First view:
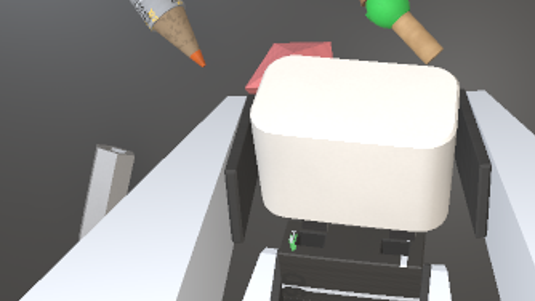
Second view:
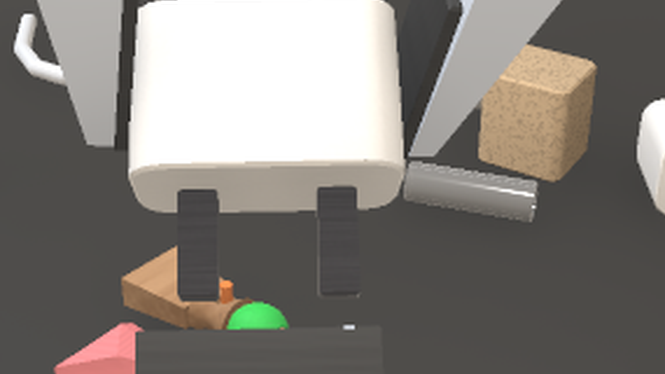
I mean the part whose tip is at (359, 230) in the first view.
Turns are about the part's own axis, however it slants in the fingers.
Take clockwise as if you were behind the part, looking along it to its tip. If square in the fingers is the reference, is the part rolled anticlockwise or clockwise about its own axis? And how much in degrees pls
Clockwise, 9°
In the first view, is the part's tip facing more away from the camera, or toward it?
Away
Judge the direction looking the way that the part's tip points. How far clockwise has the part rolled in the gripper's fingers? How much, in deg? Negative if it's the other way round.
9
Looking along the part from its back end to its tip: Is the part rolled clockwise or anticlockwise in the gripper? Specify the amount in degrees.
Clockwise, 9°
